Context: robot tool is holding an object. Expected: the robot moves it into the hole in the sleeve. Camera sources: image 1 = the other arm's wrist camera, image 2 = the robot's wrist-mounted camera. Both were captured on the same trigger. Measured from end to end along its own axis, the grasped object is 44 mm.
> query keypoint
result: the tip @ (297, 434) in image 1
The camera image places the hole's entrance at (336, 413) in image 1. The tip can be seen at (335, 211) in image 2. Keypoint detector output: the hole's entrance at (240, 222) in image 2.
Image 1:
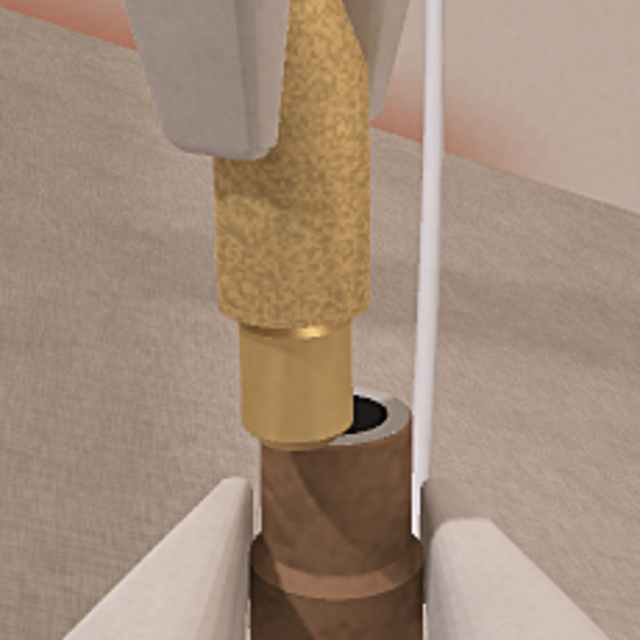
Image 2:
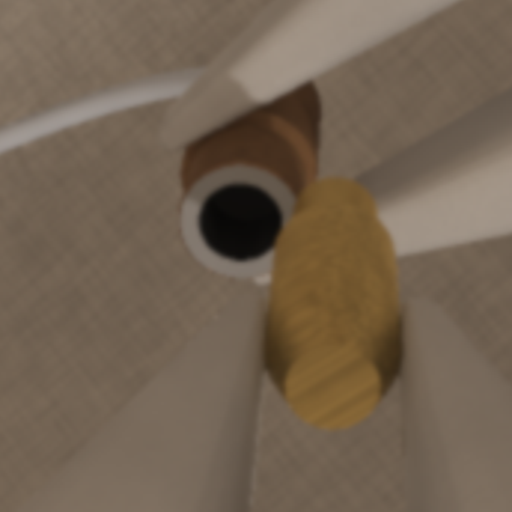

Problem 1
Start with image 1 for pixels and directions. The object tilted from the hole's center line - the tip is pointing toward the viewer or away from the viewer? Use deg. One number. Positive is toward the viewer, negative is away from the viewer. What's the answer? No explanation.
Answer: 0
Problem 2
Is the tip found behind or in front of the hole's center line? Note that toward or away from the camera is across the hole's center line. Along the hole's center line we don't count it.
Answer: In front
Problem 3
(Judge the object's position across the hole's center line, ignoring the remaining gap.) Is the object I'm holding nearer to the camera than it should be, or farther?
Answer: It's nearer than it should be.
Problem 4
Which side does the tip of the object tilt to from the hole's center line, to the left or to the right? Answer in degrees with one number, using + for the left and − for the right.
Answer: -1
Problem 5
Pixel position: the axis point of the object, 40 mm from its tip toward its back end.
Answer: (288, 37)
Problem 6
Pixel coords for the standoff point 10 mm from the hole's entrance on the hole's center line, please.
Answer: (336, 328)
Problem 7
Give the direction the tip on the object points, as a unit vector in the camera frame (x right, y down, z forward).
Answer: [0.01, 0.97, 0.25]
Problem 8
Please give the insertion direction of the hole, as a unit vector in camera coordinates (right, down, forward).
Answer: [0.00, 0.97, 0.26]
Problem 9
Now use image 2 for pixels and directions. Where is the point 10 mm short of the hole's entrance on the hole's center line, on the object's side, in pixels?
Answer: (234, 254)
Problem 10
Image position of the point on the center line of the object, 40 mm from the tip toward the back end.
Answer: (333, 368)
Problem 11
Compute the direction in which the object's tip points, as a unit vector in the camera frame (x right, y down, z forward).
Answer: [-0.01, -0.29, 0.96]
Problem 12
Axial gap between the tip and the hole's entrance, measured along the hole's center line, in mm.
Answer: 3.1 mm
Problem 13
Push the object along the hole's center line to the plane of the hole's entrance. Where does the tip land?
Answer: (335, 202)
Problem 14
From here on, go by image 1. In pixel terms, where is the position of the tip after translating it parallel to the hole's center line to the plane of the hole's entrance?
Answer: (298, 463)
